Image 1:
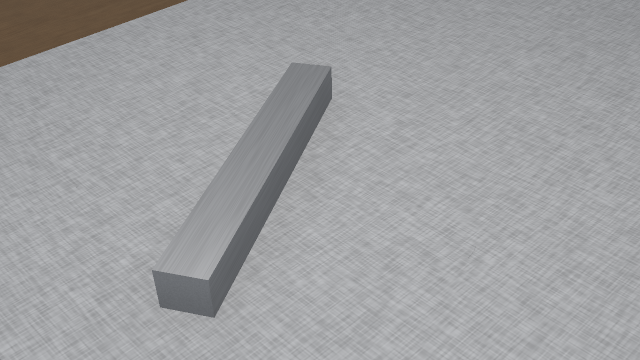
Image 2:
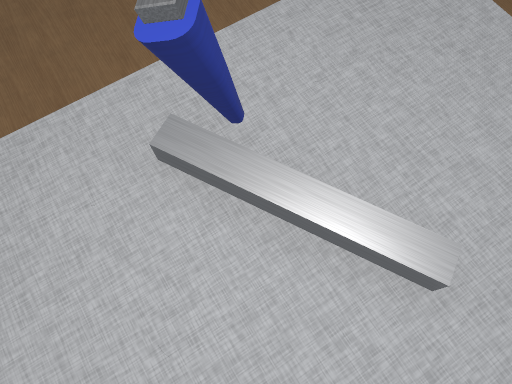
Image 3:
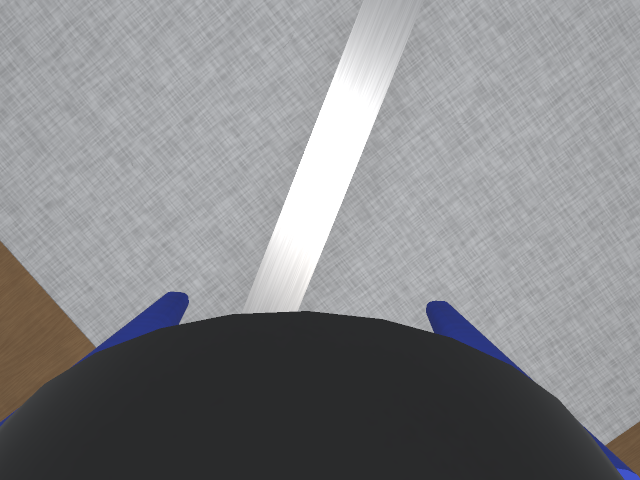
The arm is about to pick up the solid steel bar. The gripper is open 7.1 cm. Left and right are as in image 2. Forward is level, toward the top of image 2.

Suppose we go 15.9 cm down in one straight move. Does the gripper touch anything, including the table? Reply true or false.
false
